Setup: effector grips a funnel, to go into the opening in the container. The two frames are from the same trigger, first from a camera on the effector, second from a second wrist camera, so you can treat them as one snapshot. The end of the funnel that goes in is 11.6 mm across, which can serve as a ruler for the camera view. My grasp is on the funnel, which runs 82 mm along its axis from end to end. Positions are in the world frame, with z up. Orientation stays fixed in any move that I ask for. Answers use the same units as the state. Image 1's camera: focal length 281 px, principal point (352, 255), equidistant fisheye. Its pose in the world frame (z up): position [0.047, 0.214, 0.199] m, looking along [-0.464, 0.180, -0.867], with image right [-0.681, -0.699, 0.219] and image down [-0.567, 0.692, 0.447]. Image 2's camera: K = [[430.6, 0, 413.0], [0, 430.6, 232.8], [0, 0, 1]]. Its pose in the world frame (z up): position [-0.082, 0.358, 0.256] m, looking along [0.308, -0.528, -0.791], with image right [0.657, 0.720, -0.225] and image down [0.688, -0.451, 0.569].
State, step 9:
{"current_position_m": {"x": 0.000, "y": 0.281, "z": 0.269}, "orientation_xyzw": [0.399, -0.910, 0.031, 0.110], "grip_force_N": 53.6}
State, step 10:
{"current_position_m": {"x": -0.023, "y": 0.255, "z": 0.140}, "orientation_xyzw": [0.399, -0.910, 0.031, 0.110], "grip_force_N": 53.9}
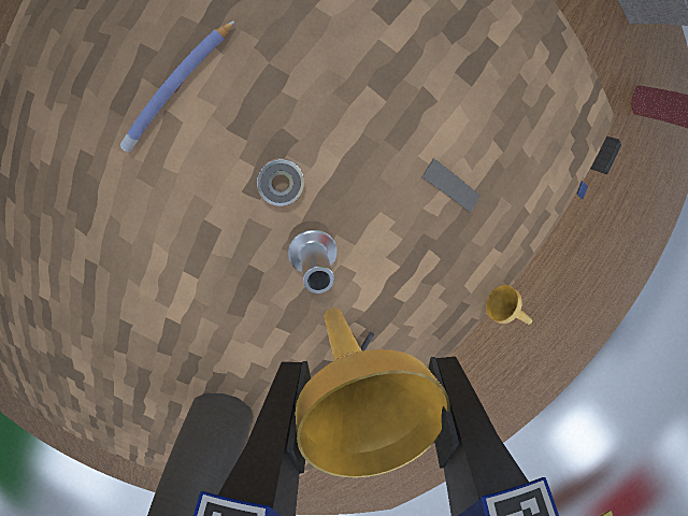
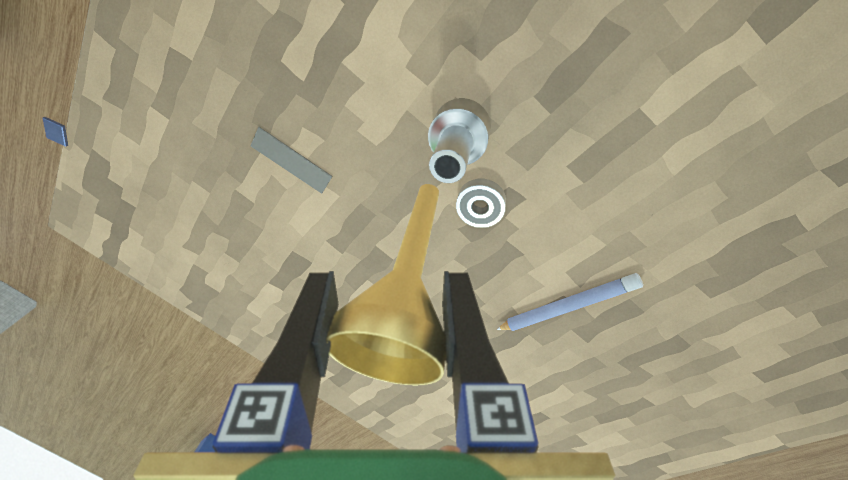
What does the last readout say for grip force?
53.9 N
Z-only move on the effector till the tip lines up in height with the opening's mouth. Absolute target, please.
{"x": -0.023, "y": 0.255, "z": 0.109}
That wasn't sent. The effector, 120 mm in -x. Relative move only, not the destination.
{"x": -0.120, "y": 0.000, "z": 0.000}
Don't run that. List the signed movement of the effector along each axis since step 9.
{"x": -0.023, "y": -0.026, "z": -0.129}
